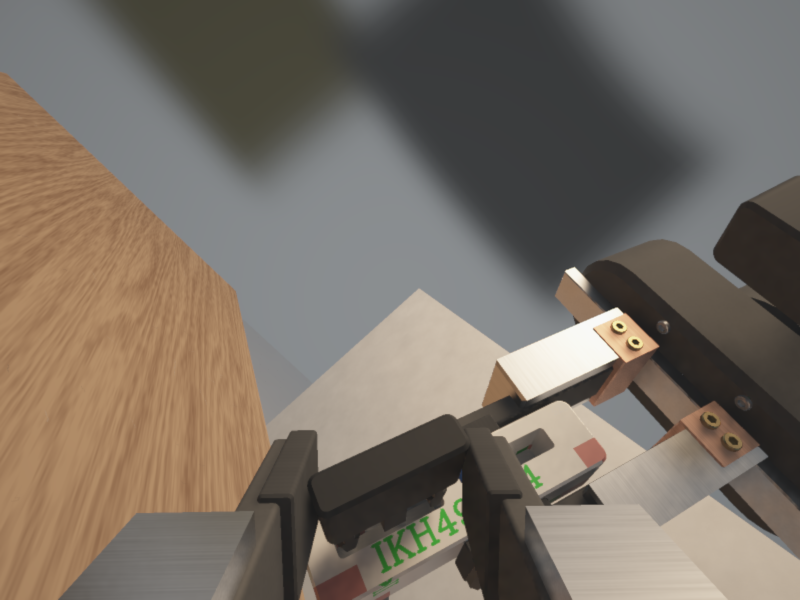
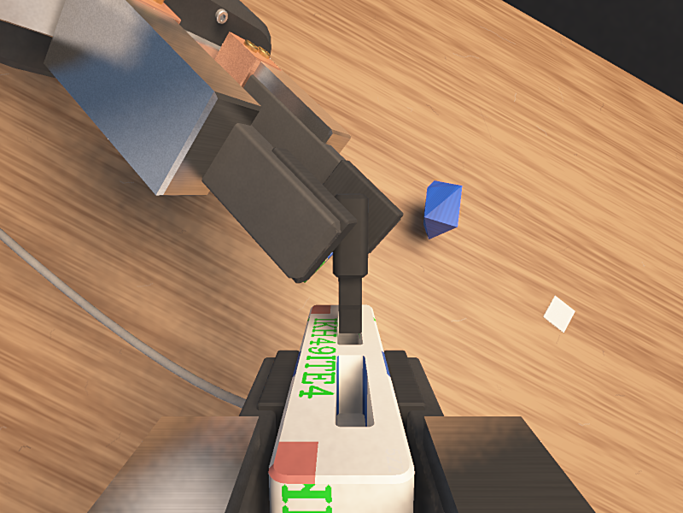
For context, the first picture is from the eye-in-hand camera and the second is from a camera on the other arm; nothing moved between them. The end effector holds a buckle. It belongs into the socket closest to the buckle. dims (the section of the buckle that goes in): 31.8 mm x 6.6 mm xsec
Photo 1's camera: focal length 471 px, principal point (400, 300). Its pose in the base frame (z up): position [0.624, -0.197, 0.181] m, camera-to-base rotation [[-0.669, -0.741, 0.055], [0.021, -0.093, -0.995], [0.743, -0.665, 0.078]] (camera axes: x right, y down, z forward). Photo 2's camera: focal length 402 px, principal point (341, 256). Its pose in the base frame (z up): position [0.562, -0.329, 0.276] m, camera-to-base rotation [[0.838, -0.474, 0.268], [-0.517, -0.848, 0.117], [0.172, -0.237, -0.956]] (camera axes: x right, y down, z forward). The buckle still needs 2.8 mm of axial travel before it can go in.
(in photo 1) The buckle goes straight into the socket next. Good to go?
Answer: Yes. It's lined up and straight, so slide it straight in.
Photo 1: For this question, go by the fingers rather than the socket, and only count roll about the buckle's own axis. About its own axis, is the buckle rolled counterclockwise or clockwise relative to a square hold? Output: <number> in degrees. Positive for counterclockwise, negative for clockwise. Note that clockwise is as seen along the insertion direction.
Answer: 25.2
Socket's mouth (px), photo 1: (389, 518)
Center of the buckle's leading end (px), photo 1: (389, 515)
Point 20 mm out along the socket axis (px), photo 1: (389, 494)
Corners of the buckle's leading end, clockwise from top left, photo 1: (336, 528), (429, 481), (441, 503), (346, 552)
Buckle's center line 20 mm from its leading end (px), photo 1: (390, 490)
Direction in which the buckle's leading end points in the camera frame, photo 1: [-0.02, 0.65, 0.76]
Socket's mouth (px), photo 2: (349, 325)
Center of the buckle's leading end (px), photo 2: (349, 317)
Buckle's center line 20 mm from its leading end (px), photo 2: (349, 255)
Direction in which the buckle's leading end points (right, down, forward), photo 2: [0.00, 0.99, 0.16]
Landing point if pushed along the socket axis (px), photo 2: (349, 325)
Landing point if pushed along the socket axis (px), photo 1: (389, 518)
